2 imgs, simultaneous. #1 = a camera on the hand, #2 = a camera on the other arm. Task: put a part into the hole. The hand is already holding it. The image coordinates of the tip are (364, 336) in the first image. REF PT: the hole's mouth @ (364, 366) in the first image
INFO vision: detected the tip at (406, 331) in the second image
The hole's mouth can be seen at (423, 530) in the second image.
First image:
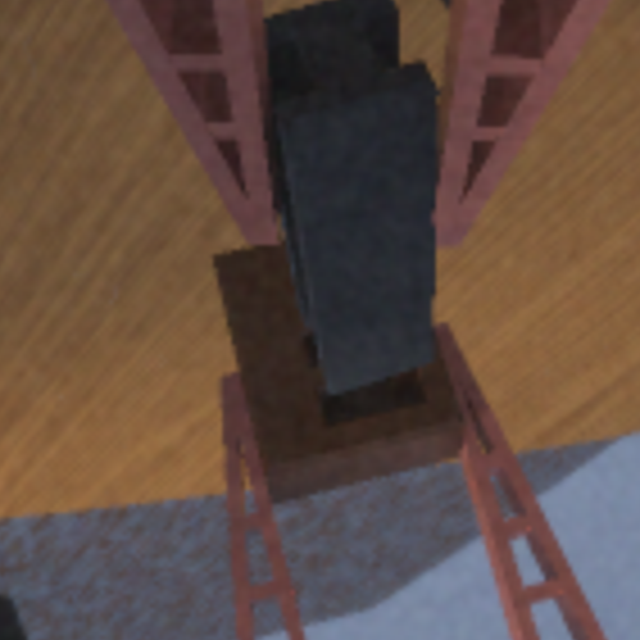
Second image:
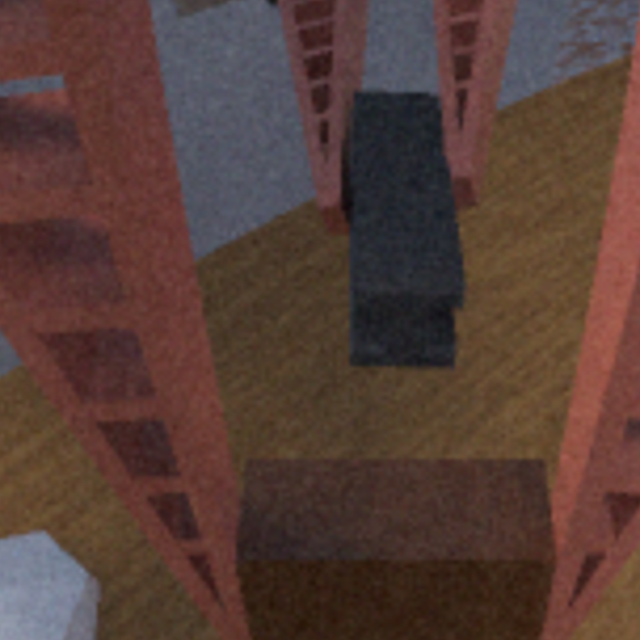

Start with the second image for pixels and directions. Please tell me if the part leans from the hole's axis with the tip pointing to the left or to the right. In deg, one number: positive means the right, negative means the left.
2

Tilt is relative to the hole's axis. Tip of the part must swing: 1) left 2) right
1

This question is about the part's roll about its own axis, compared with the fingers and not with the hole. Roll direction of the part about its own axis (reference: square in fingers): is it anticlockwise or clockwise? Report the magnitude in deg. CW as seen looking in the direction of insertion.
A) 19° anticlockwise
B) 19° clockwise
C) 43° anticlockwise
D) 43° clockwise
A

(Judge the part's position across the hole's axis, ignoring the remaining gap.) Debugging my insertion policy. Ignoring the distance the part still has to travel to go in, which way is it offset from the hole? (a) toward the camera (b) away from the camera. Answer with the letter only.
a

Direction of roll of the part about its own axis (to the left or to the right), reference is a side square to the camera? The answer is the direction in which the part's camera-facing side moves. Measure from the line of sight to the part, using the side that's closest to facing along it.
right

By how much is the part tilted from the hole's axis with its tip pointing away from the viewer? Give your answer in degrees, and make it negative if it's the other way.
-1
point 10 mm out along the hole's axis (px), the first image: (363, 340)
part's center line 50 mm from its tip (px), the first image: (344, 121)
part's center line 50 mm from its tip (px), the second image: (395, 155)
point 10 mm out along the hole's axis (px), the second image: (422, 472)
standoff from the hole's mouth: 29 mm
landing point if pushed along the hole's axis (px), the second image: (408, 486)
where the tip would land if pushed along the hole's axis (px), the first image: (365, 413)
